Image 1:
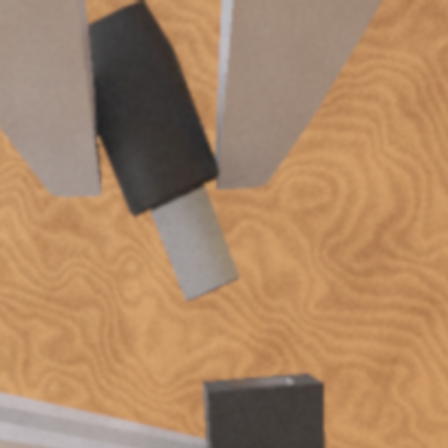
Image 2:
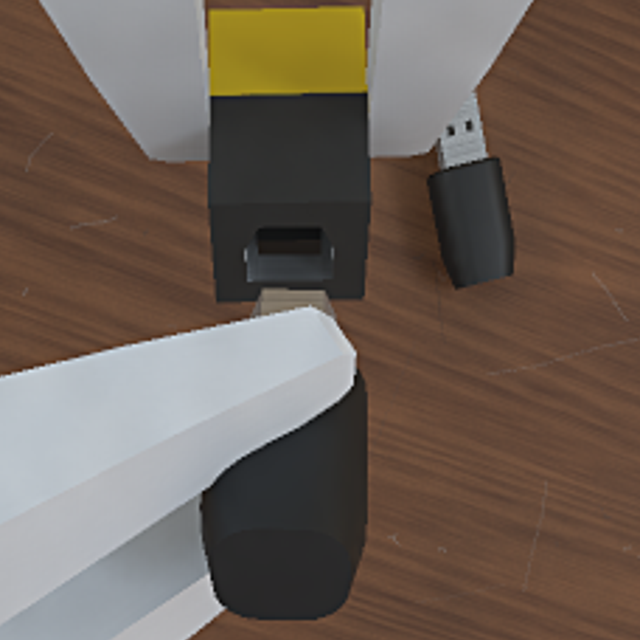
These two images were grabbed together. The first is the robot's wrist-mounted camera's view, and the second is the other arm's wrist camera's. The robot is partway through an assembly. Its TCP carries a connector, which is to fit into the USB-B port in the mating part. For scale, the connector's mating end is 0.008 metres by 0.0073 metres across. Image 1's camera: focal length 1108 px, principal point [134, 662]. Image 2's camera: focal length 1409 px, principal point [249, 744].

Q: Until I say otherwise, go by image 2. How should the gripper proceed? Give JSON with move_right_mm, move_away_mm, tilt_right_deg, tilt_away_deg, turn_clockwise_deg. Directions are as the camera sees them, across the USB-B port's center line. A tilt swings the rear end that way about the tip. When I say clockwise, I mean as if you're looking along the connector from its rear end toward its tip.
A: {"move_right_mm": -0.2, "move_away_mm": 5.8, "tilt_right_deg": 2, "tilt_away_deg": 19, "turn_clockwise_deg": 0}
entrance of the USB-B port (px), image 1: [260, 382]
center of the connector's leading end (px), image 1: [211, 289]
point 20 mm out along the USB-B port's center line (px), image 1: [253, 221]
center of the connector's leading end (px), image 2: [293, 322]
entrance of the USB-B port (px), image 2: [289, 254]
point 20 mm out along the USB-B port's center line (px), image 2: [292, 429]
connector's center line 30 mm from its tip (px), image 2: [282, 547]
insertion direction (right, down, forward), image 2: [0.00, -0.94, 0.34]
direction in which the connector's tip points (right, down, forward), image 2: [0.05, -0.78, 0.62]
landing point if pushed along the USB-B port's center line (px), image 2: [291, 214]
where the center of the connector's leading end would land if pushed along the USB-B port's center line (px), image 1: [216, 385]
